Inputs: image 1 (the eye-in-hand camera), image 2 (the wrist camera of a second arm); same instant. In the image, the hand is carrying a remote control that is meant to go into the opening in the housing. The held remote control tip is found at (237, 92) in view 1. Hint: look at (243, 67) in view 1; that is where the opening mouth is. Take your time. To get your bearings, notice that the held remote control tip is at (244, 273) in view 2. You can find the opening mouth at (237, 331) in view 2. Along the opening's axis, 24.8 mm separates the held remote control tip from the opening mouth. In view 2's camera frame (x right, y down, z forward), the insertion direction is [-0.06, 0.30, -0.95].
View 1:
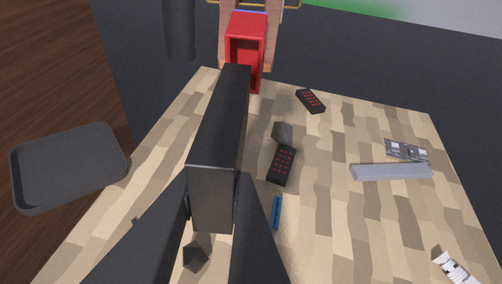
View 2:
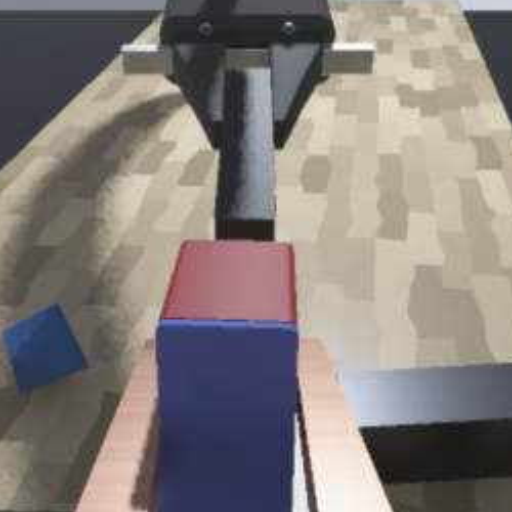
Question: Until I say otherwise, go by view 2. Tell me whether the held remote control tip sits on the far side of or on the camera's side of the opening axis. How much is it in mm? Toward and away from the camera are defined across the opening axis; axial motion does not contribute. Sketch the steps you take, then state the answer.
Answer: View 2: leading end at (244, 273), opening at (237, 331)
View 1: leading end at (237, 92), opening at (243, 67)
Let g be the gap along the axis, d the offset away from view 2's camera, and s the offset to the right in view 2
s ≈ 0.6 mm
In view 2 it looks 14.2 mm out along the axis: 0.55 g - 0.83 d = 14.2
In view 1 it looks 14.5 mm out along the axis: 0.6 g + 0.78 d + 0.18 s = 14.5
Solving: g = 24.8 mm, d = -0.7 mm
So: 0.7 mm to the camera's side

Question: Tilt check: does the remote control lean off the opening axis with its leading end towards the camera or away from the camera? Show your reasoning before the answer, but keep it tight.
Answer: Leading end at (244, 273)
50 mm back along its center line: (247, 163)
If it were straight, that would be at (251, 198)
The difference has a component of 35.8 px towards the camera
At about 2.91 px/mm, that's 35.8 / 2.91 = 12.3 mm
Its rear end leans asin(12.3 / 50) = 14° that way, so its leading end points away from the camera
So: away

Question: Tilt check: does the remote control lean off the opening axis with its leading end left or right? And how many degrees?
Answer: 3° right
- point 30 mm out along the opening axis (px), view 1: (236, 99)
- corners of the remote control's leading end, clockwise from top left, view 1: (225, 63), (251, 65), (247, 117), (225, 115)
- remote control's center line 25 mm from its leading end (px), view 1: (232, 114)
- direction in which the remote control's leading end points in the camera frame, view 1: [0.06, -0.62, 0.79]
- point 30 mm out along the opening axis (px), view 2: (243, 265)
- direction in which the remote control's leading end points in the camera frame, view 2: [-0.03, 0.53, -0.85]
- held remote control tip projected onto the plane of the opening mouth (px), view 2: (239, 328)
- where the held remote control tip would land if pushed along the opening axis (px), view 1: (242, 67)
